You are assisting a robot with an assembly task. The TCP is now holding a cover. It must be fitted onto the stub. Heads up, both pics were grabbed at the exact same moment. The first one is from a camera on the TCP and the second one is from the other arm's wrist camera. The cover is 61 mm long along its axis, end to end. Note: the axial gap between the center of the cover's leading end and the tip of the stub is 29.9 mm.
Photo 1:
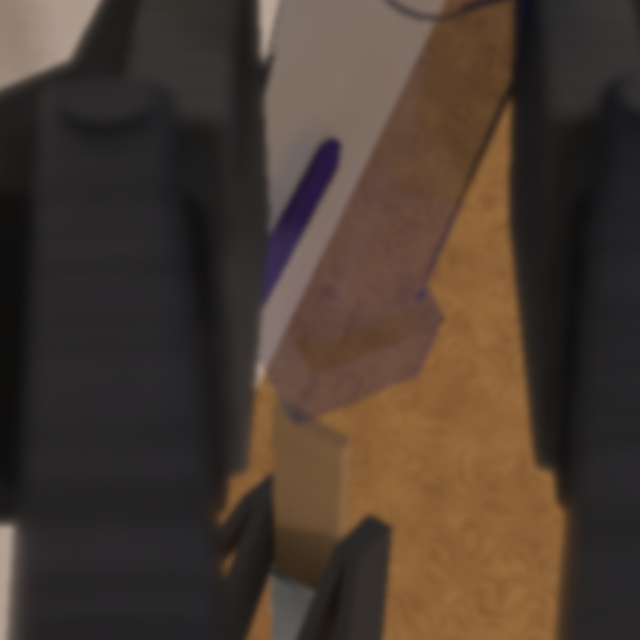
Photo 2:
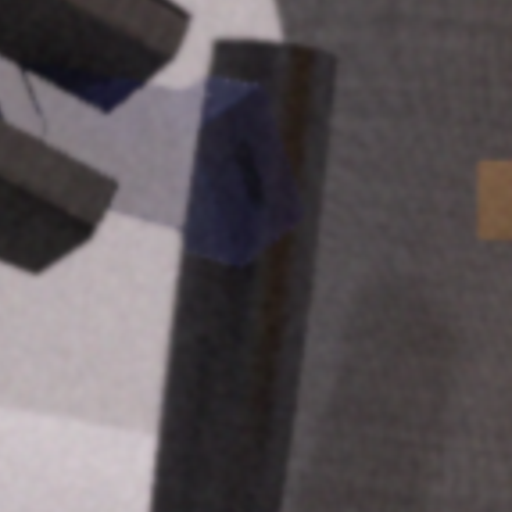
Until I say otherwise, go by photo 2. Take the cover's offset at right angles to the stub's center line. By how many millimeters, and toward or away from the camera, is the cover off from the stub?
4.9 mm toward the camera.

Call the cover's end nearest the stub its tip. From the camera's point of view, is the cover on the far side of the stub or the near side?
The near side

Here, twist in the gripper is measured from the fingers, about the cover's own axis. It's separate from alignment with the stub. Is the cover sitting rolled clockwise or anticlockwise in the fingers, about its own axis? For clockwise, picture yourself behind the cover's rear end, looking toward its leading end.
Anticlockwise

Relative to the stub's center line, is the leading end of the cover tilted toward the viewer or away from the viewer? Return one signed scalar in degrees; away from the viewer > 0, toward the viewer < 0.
-1

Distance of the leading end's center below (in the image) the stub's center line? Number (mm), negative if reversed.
-2.7

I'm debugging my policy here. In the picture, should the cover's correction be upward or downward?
Downward

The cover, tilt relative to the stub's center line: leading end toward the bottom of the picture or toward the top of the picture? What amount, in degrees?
Down, 10°

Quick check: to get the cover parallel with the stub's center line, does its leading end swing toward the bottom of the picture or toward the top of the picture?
Up

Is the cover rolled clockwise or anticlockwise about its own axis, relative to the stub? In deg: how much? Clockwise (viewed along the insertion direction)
Clockwise, 31°
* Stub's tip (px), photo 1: (310, 424)
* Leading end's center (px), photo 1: (307, 307)
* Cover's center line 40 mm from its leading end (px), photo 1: (406, 14)
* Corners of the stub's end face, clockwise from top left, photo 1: (279, 398), (351, 437), (342, 450), (270, 410)
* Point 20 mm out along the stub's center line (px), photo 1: (311, 312)
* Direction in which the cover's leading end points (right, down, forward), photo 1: [-0.22, 0.51, 0.83]
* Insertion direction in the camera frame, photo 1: [-0.07, 0.58, 0.81]
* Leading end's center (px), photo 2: (251, 176)
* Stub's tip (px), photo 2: (483, 200)
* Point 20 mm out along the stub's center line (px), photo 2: (345, 200)
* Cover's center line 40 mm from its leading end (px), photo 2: (43, 126)
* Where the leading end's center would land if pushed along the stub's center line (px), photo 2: (451, 174)
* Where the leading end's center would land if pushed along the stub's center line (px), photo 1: (306, 478)
